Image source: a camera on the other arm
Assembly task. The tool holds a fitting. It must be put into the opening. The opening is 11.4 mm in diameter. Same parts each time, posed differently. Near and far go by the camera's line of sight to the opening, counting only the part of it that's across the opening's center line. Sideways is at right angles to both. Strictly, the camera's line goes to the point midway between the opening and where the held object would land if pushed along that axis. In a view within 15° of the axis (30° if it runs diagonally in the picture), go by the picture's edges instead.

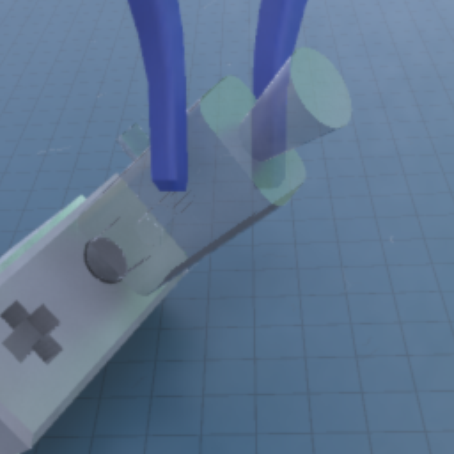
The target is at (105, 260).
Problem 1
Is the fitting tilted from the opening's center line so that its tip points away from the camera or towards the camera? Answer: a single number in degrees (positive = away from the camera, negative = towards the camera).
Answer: 0

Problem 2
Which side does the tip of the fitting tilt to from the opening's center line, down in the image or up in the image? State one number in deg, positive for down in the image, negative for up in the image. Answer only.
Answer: 0
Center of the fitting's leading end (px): (106, 260)
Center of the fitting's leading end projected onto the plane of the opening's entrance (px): (105, 260)
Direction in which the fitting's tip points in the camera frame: [-0.60, 0.24, 0.76]

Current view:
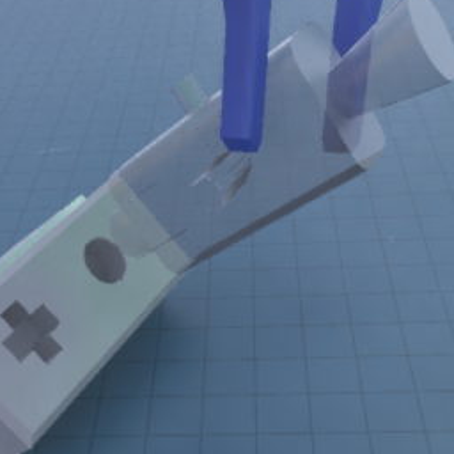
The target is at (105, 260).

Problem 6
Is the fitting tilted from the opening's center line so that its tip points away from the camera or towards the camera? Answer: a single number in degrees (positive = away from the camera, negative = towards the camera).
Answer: -6

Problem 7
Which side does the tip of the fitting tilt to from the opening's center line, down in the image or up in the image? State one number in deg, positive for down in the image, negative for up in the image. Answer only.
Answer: -4
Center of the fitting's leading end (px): (129, 234)
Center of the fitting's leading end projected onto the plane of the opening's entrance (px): (85, 270)
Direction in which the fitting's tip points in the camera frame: [-0.70, 0.25, 0.67]

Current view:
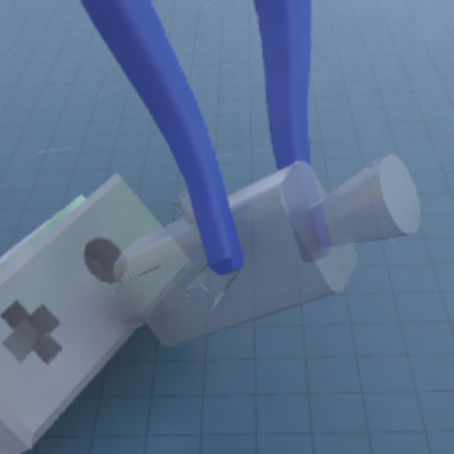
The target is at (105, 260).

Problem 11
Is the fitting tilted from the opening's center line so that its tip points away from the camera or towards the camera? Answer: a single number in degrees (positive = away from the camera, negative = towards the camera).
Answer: -6

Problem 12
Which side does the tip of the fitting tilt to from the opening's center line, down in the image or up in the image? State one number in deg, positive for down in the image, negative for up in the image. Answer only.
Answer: -9
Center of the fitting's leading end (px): (128, 304)
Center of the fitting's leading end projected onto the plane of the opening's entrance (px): (125, 306)
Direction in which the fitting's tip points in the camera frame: [-0.73, 0.18, 0.66]

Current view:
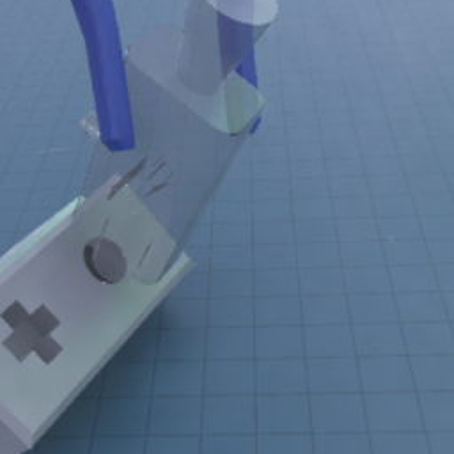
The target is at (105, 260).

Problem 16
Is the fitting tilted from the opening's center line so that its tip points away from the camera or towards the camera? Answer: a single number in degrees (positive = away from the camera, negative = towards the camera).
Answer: +3

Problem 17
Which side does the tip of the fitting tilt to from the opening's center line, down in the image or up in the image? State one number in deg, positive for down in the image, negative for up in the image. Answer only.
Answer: +18
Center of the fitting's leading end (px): (115, 263)
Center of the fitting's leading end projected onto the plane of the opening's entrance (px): (109, 268)
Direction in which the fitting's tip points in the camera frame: [-0.36, 0.43, 0.82]

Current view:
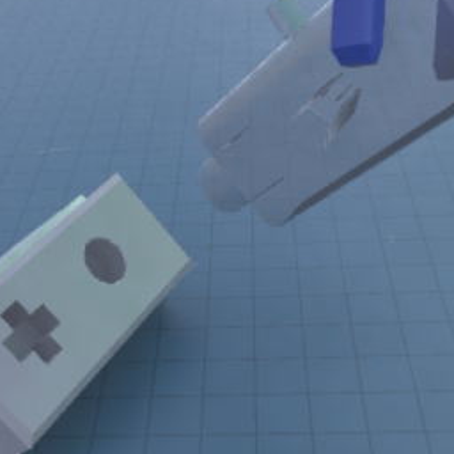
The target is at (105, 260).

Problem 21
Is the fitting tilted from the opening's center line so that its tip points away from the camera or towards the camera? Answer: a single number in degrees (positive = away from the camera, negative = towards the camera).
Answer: 0

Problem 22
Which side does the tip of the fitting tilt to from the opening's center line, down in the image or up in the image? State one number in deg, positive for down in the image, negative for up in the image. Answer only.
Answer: 0
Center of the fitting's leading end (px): (221, 187)
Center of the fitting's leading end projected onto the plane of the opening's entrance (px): (109, 273)
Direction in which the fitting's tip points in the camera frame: [-0.60, 0.24, 0.76]

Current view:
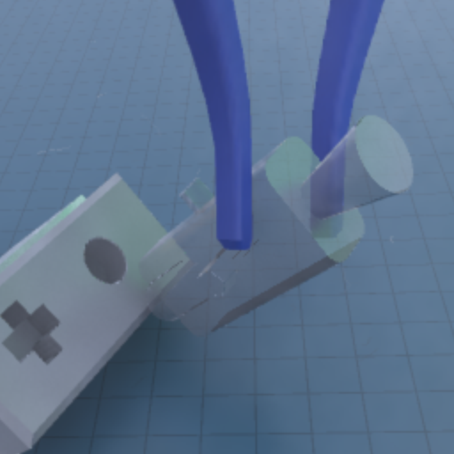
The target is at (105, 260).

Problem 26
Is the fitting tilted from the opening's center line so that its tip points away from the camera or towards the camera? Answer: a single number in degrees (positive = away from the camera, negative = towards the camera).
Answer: +2
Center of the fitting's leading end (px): (164, 300)
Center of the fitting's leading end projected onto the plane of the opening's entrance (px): (160, 302)
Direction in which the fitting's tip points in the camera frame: [-0.57, 0.24, 0.79]

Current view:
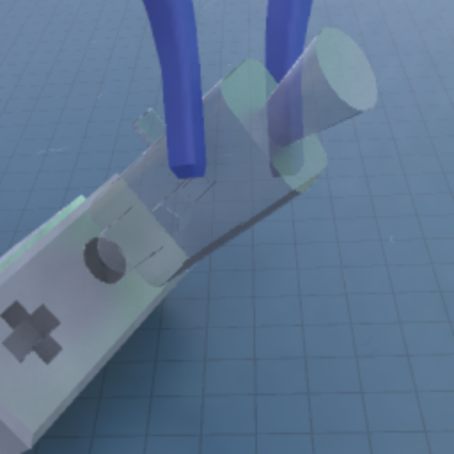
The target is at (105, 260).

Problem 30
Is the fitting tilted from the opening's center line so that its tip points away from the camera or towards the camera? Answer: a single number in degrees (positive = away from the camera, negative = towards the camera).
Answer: 0
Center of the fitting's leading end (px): (117, 251)
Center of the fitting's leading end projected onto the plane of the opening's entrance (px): (105, 260)
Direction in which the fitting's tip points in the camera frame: [-0.61, 0.25, 0.76]

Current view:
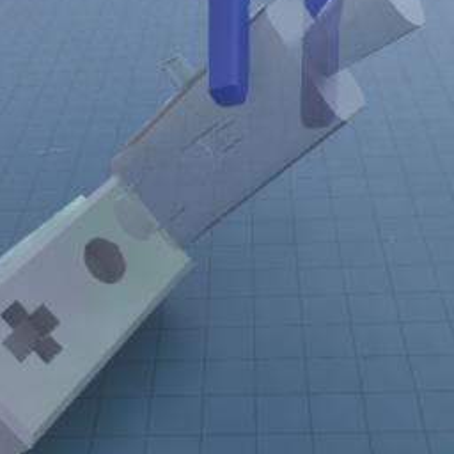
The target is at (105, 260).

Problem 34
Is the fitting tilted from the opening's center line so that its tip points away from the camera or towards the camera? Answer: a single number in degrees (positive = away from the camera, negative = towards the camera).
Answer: -7

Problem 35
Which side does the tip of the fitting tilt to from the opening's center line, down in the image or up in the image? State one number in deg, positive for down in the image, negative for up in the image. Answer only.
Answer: +1
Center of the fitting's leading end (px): (133, 218)
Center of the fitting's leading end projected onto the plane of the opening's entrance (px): (100, 246)
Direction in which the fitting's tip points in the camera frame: [-0.65, 0.34, 0.68]
